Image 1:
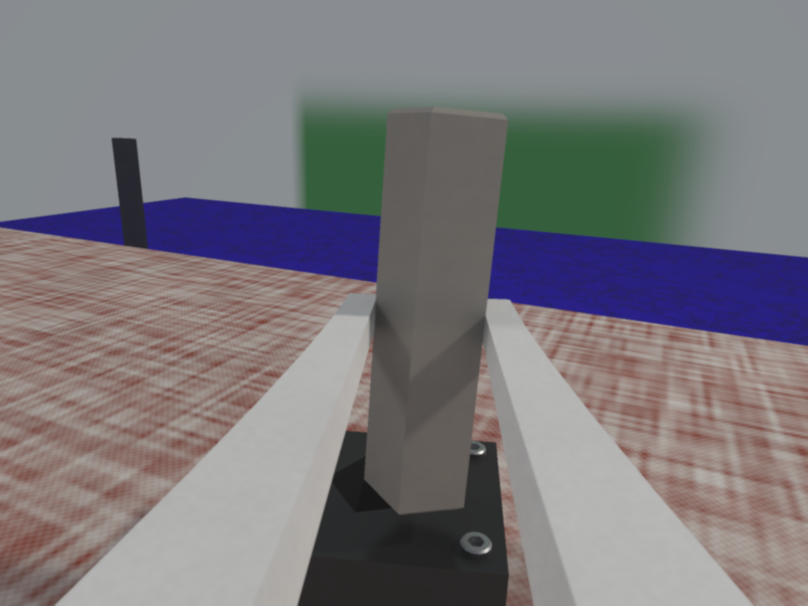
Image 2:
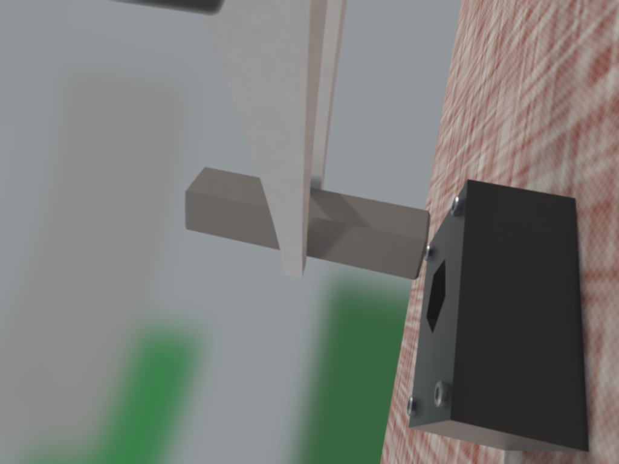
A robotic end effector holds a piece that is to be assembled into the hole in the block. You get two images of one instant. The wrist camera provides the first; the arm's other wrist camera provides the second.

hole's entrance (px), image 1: [380, 481]
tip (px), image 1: [417, 488]
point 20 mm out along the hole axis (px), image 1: [381, 395]
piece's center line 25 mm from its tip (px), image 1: [429, 362]
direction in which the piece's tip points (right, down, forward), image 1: [-0.07, 0.97, 0.25]
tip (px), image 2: [423, 247]
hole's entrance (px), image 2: [436, 295]
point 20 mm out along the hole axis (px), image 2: [367, 281]
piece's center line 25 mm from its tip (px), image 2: [333, 228]
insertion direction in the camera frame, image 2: [0.98, 0.19, -0.10]
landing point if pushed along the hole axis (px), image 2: [450, 252]
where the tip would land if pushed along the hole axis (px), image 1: [416, 521]
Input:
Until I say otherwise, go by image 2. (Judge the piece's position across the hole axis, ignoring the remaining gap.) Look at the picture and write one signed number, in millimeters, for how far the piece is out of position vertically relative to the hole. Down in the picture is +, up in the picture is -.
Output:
-12 mm
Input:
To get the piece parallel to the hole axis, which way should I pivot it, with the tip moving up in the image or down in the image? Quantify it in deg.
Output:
1° up
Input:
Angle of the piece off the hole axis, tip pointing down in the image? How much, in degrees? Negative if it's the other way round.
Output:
+1
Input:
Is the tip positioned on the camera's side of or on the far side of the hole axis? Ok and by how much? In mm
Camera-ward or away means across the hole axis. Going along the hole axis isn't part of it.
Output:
7 mm to the camera's side
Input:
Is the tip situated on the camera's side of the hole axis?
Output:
yes
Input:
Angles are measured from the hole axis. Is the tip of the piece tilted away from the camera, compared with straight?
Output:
No
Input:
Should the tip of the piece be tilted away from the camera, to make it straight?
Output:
Yes
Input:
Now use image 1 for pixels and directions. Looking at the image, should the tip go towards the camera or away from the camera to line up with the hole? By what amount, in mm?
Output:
12 mm away
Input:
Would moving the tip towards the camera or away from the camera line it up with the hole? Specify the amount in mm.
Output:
12 mm away
